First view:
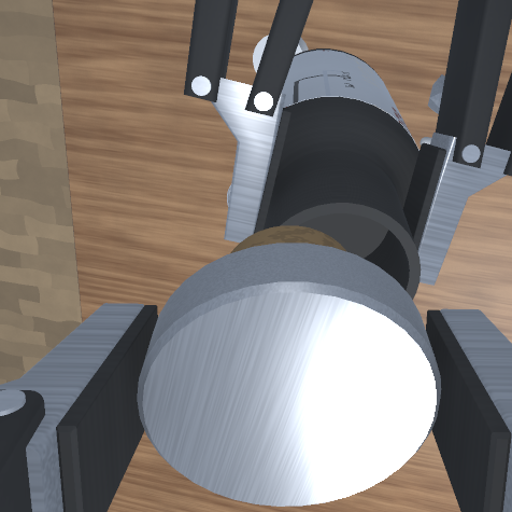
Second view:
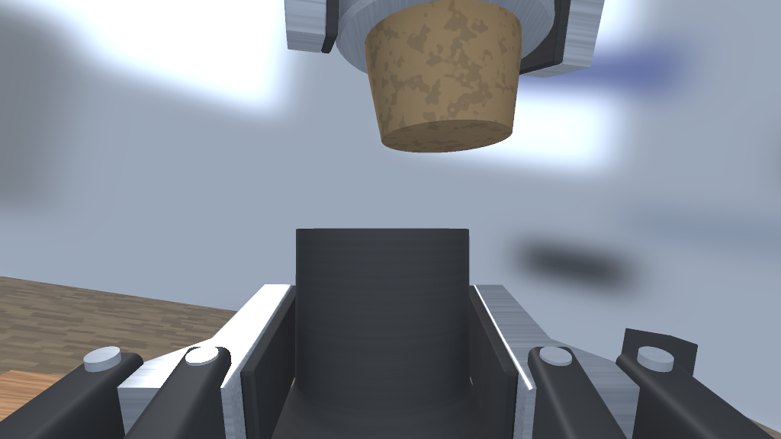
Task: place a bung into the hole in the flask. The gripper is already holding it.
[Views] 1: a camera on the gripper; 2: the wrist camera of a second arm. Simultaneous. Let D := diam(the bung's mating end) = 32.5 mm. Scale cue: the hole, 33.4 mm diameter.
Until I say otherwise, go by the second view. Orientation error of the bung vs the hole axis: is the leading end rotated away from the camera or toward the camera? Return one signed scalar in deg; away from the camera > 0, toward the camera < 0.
-1
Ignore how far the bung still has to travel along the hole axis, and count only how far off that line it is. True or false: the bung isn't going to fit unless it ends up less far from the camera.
False
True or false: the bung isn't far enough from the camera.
True
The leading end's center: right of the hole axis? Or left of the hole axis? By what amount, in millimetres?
13.8 mm right
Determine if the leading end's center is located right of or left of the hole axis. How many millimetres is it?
13.8 mm right
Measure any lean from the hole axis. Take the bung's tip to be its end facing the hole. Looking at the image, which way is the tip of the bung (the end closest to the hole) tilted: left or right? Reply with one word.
right
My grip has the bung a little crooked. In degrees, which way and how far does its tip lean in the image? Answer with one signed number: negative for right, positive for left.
-2°
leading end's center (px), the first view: (289,285)
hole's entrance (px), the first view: (339,276)
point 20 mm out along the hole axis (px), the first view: (344,329)
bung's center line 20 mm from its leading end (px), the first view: (290,354)
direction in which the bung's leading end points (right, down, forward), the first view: [-0.04, -0.47, 0.88]
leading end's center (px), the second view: (445,138)
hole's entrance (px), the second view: (382,229)
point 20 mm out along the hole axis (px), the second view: (382,142)
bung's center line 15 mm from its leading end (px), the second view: (442,69)
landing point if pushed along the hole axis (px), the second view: (445,228)
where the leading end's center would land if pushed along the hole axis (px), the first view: (291,239)
